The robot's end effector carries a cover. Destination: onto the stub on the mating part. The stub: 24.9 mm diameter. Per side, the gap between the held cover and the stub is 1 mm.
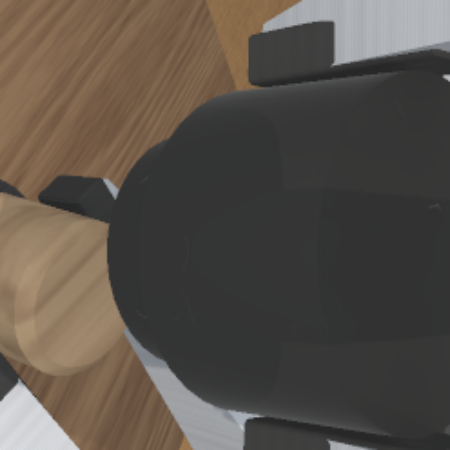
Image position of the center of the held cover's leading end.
(194, 250)
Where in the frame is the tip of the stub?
(88, 301)
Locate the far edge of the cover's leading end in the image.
(266, 274)
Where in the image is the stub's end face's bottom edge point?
(65, 366)
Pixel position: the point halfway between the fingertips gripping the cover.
(277, 252)
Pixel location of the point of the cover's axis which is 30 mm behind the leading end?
(369, 253)
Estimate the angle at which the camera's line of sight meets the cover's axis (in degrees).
46°
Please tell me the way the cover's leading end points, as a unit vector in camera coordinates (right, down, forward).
[-0.77, -0.01, 0.64]
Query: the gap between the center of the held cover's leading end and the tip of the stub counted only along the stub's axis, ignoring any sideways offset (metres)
0.018 m
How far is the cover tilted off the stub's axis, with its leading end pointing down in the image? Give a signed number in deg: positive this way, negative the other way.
10
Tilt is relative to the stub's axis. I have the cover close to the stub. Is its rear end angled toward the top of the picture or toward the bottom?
Top
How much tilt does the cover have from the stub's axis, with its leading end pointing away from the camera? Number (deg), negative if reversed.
7
